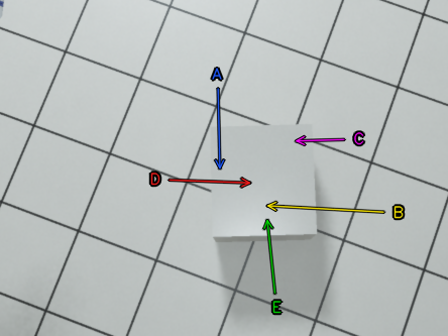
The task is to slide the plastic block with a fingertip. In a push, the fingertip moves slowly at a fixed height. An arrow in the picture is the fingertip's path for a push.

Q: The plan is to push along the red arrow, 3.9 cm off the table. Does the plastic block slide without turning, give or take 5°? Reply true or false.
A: true
